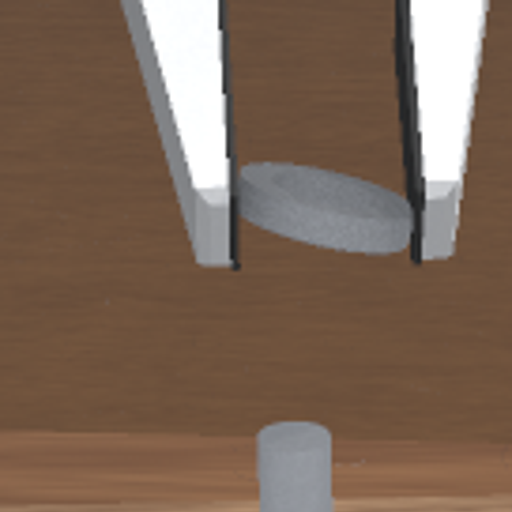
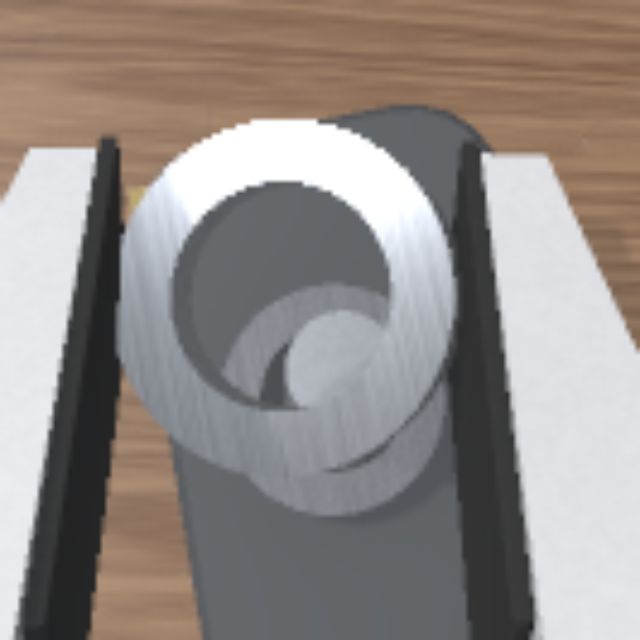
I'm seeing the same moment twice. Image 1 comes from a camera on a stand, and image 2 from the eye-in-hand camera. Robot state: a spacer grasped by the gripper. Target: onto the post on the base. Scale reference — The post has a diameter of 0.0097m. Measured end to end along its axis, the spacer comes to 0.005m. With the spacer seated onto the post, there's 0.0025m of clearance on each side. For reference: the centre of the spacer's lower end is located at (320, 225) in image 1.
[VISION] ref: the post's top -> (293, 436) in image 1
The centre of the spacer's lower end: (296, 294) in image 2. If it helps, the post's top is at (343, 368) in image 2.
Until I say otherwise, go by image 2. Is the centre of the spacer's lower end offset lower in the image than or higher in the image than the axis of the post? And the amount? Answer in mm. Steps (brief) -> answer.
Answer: Lower end at (296, 294), post at (343, 368)
Gap along the axis ≈ 30.3 mm
Pushed straight on, it lands at (293, 346)
Its miss has a component of 22.4 px toward the top of the picture
Scale that way ≈ 12.06 px/mm
Offset = 22.4 / 12.06 = 1.9 mm
So: Higher, 1.9 mm
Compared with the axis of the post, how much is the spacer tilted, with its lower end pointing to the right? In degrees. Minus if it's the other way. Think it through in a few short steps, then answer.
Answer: Lower end at (296, 294)
10 mm back along its center line: (257, 293)
If it were straight, that would be at (297, 271)
The difference has a component of 39.1 px to the left
At about 16.44 px/mm, that's 39.1 / 16.44 = 2.4 mm
Its tail end leans asin(2.4 / 10) = 14° that way, so its lower end points to the right
So: 14
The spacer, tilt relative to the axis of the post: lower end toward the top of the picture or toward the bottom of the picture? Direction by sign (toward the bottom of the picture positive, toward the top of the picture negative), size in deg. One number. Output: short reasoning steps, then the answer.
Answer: Lower end at (296, 294)
10 mm back along its center line: (257, 293)
If it were straight, that would be at (297, 271)
The difference has a component of 22.2 px toward the bottom of the picture
At about 16.42 px/mm, that's 22.2 / 16.42 = 1.4 mm
Its tail end leans asin(1.4 / 10) = 8° that way, so its lower end points toward the top of the picture
So: -8
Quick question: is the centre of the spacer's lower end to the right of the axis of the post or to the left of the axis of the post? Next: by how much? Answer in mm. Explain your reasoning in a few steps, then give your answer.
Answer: Lower end at (296, 294), post at (343, 368)
Gap along the axis ≈ 30.3 mm
Pushed straight on, it lands at (293, 346)
Its miss has a component of 50.0 px to the left
Scale that way ≈ 11.87 px/mm
Offset = 50.0 / 11.87 = 4.2 mm
So: Left, 4.2 mm
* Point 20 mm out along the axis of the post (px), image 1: (289, 295)
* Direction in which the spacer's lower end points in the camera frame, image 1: [-0.24, 0.90, 0.38]
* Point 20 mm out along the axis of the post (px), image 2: (352, 341)
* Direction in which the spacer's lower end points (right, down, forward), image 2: [0.17, 0.21, 0.96]
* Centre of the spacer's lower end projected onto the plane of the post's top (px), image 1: (326, 441)
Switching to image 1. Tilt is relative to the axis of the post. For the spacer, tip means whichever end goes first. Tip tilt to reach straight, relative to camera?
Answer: 8° away from the camera.
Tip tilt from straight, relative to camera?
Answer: 8° toward the camera.
